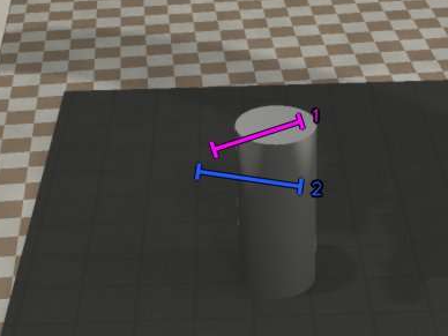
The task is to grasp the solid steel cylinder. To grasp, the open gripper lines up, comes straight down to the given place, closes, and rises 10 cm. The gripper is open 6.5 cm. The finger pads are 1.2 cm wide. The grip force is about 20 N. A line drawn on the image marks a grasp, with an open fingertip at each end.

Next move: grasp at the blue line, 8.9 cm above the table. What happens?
It slips out as the fingers close.
